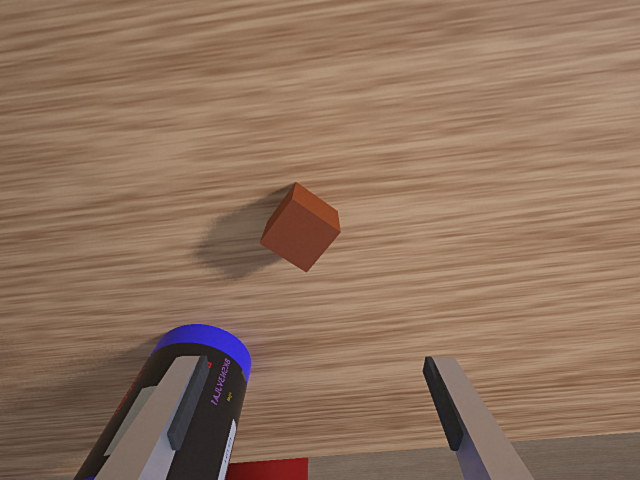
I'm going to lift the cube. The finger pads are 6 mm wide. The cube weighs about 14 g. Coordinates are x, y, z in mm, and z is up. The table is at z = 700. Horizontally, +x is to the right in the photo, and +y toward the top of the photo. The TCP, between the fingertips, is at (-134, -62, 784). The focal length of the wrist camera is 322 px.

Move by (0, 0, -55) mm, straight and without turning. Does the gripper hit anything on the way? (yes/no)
no

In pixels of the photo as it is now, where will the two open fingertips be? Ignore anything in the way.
(248, 261) and (385, 262)

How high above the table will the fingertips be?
29 mm

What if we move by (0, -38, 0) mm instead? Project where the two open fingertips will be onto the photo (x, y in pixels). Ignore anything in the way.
(226, 448) and (406, 448)

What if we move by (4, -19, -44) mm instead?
(257, 313) and (396, 314)

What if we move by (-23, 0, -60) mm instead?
(198, 256) and (332, 257)

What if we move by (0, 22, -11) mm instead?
(208, 272) and (422, 273)

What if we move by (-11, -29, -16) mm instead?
(202, 387) and (367, 388)

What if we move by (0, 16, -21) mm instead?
(221, 271) and (411, 272)

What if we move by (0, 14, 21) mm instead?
(166, 393) and (463, 394)
